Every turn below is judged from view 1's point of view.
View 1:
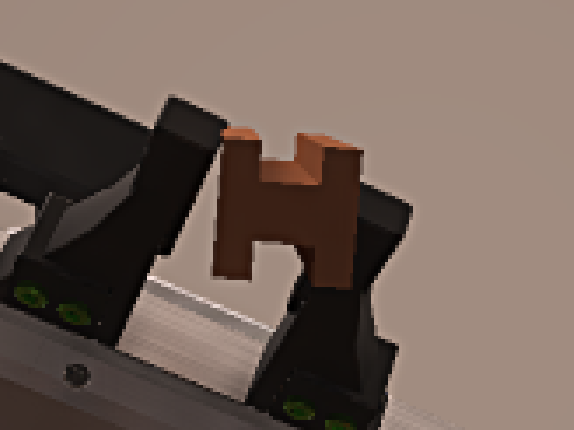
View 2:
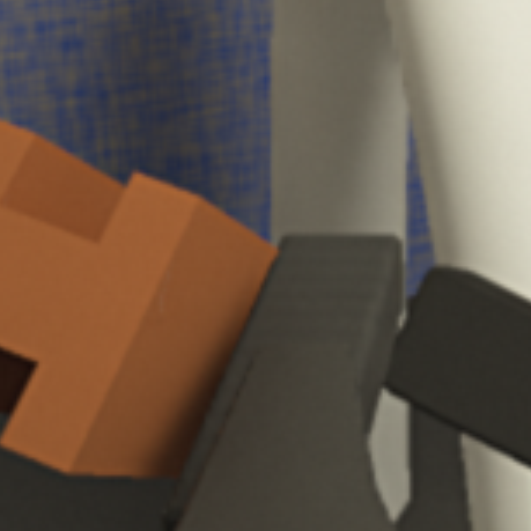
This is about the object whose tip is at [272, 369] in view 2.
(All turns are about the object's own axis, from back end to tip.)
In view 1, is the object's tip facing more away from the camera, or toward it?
Toward
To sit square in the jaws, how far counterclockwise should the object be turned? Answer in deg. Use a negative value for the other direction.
-19
